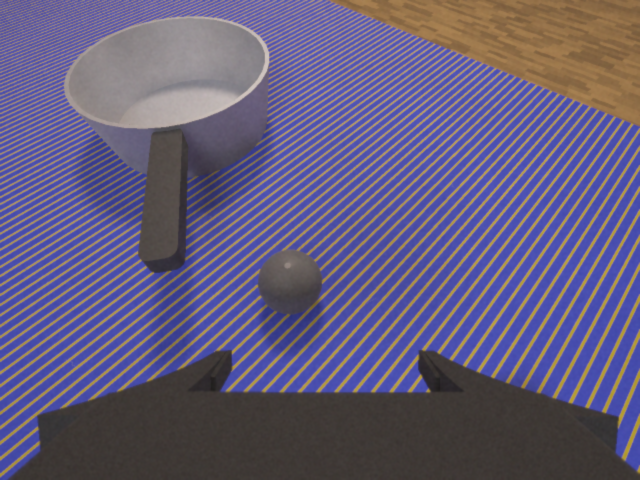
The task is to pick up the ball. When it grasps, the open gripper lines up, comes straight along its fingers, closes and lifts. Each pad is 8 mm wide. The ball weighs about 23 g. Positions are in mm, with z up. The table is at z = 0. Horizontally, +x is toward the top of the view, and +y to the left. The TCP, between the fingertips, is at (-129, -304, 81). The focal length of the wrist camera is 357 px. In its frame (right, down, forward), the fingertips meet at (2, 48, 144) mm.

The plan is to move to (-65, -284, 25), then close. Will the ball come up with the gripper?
Yes
